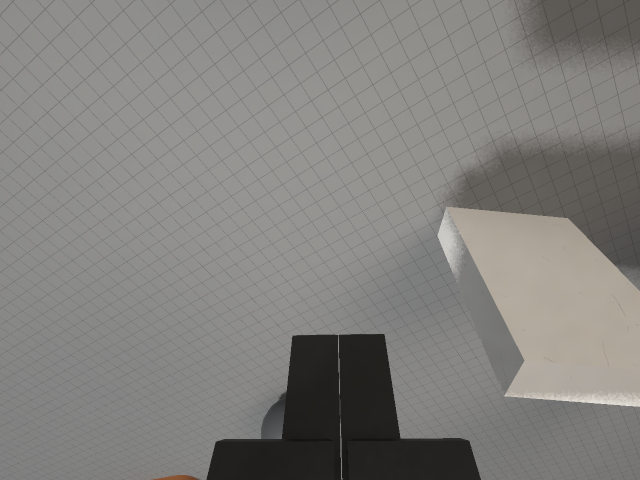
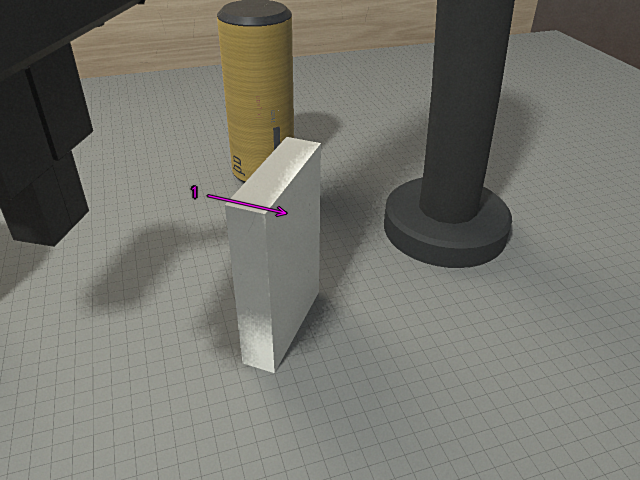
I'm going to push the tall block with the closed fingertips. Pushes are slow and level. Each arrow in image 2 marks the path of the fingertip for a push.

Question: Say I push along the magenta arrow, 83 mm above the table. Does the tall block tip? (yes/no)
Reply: yes
